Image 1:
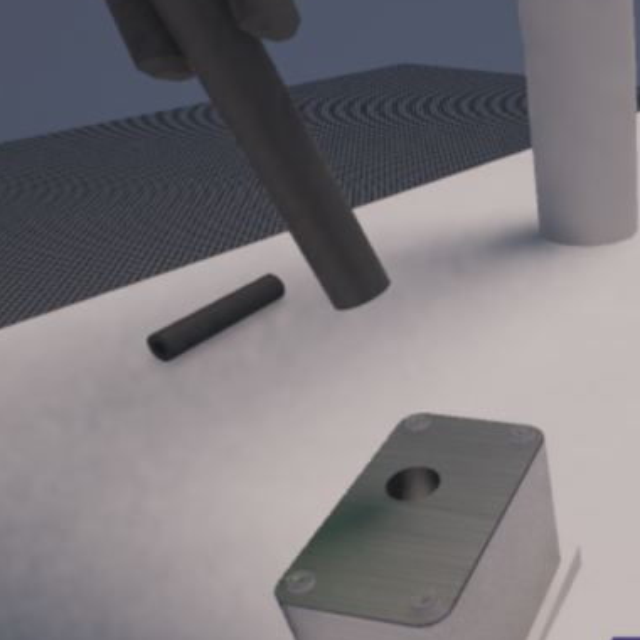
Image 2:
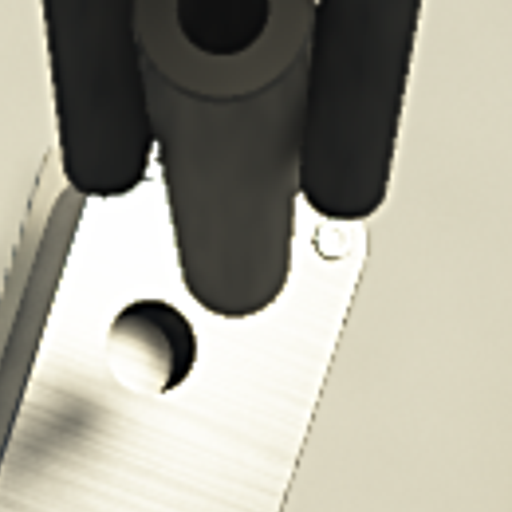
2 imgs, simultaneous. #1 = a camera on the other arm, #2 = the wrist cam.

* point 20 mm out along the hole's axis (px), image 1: (392, 408)
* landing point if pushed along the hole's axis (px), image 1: (410, 474)
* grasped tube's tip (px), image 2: (235, 261)
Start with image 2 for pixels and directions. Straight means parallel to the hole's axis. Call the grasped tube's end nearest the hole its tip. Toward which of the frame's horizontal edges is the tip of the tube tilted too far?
Toward the bottom edge
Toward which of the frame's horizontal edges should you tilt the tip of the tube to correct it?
Toward the top edge
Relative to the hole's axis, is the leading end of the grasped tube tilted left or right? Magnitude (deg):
right, 15.8 deg
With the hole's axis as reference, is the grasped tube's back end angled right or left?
left
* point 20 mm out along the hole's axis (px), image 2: (188, 326)
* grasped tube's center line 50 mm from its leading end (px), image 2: (227, 113)
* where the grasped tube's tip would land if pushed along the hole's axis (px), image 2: (145, 318)
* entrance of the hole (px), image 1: (413, 483)
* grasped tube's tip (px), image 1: (362, 294)
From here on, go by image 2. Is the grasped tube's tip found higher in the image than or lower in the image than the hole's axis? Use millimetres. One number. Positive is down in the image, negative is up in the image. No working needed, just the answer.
-3.5
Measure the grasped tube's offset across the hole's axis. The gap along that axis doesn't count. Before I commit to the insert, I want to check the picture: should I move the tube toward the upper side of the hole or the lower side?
Move it toward the lower side in the picture.
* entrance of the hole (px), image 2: (151, 346)
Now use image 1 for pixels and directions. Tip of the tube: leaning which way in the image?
Right
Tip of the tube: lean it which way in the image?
Left
